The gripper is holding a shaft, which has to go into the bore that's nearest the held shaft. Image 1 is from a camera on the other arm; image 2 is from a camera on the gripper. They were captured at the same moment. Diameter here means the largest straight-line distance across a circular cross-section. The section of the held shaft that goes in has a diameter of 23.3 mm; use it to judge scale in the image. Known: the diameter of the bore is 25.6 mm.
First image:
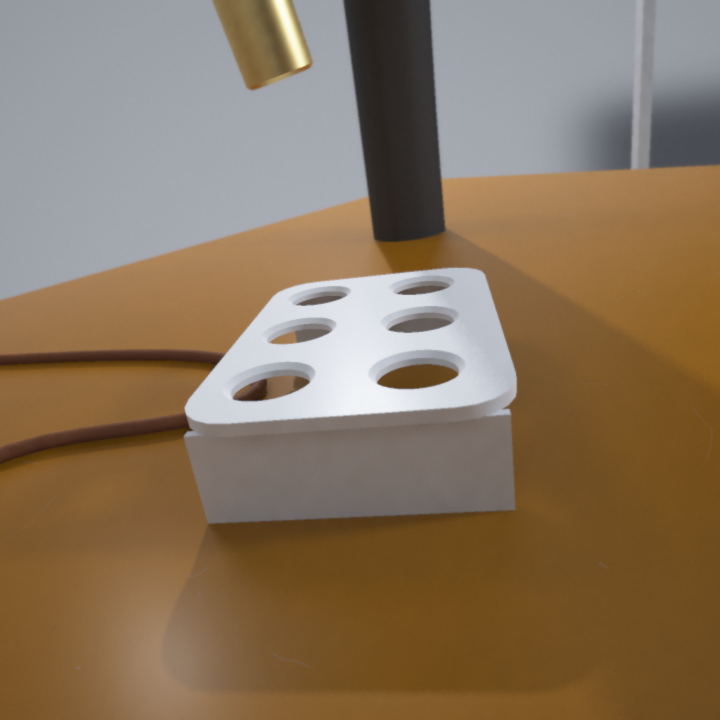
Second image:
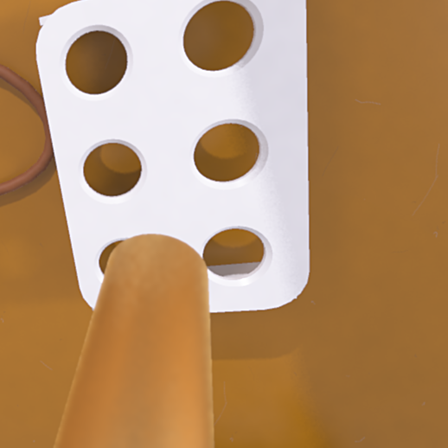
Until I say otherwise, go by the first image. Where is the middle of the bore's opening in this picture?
(298, 330)

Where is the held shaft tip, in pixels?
(281, 79)

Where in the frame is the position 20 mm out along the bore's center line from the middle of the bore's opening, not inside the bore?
(289, 279)

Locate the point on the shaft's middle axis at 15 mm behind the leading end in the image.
(262, 29)

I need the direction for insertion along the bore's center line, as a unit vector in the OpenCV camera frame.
[0.14, 0.92, 0.37]

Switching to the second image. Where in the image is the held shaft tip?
(156, 270)

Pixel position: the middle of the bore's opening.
(111, 172)

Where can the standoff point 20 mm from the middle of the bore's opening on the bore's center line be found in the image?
(112, 186)

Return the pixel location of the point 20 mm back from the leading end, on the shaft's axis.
(148, 328)

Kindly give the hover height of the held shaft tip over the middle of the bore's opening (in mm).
87.1 mm

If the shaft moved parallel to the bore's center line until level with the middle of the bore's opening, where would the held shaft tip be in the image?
(136, 173)

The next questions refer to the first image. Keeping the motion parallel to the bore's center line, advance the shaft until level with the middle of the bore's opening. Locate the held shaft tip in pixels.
(323, 329)

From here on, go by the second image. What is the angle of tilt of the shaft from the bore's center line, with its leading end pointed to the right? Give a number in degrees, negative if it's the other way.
10

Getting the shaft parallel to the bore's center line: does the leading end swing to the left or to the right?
Left

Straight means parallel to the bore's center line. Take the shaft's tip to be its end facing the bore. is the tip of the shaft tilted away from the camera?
no

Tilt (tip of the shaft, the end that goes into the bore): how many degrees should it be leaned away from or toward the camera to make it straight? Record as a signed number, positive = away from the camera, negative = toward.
8°

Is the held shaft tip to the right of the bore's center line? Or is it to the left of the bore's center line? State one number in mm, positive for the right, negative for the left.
10.2

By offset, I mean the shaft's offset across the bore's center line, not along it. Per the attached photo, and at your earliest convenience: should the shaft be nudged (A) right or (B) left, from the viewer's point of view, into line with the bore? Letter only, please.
B

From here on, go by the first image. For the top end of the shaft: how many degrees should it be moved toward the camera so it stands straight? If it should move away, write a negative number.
-5°

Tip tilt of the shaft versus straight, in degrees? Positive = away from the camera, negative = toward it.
+5°

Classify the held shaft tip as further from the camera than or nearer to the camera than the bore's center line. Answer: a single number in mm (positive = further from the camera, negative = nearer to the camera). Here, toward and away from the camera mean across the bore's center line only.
-4.3

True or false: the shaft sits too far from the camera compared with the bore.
False

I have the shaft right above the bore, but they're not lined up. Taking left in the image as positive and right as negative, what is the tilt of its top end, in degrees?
12°
